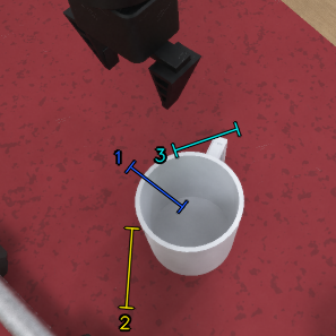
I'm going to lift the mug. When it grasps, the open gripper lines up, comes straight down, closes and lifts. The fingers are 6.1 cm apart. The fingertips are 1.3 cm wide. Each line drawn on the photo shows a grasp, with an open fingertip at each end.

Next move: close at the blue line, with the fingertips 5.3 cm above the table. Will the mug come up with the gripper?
Yes
